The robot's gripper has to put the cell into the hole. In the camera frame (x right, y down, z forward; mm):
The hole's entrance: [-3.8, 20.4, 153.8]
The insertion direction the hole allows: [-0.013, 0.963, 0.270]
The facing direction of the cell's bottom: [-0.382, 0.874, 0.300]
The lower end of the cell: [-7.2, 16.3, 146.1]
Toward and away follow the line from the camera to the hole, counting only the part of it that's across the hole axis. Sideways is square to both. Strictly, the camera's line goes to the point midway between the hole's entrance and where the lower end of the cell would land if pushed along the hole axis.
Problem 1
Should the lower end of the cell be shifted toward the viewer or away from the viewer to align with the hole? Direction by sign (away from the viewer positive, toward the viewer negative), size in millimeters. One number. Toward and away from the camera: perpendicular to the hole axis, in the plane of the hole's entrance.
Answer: 6.2

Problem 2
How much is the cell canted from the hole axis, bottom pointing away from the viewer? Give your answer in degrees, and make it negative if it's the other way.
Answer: 4

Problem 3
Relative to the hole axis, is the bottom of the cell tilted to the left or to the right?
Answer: Left

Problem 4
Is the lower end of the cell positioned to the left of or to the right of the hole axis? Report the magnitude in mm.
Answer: Left, 3.6 mm
